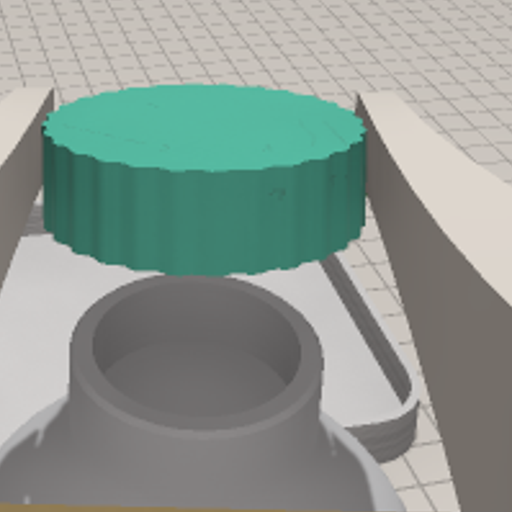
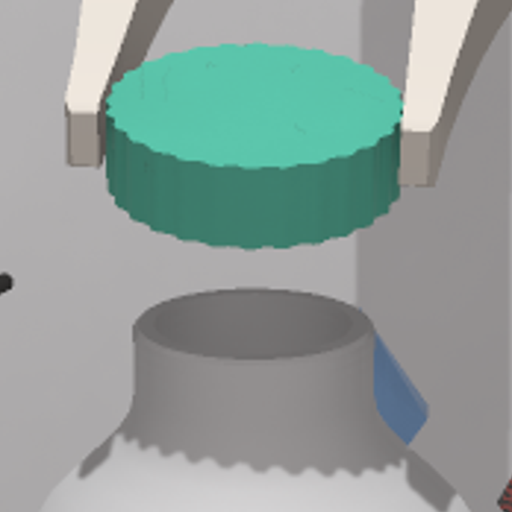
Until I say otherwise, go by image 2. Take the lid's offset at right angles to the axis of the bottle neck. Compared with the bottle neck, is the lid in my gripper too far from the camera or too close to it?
It's too far from the camera.

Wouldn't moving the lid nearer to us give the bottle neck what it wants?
Yes

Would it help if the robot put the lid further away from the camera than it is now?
No

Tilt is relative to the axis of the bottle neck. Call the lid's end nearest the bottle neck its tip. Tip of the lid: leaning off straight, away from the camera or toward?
Away

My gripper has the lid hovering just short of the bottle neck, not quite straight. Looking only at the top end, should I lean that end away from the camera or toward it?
Away from the camera.
